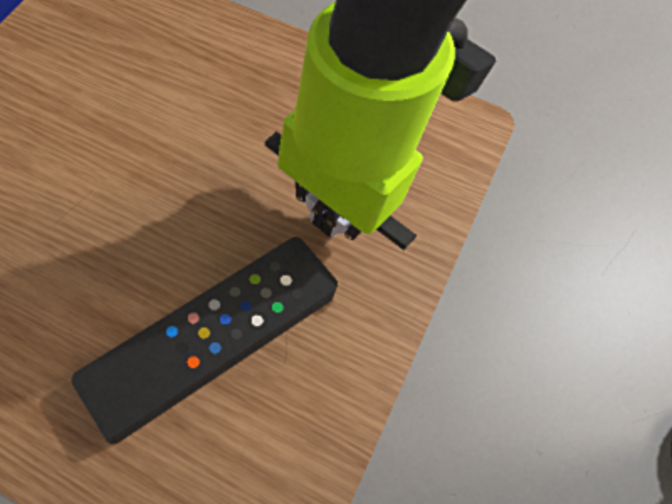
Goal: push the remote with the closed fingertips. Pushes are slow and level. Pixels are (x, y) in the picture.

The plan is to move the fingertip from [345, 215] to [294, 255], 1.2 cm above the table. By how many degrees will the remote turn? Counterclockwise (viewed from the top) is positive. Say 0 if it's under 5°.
0
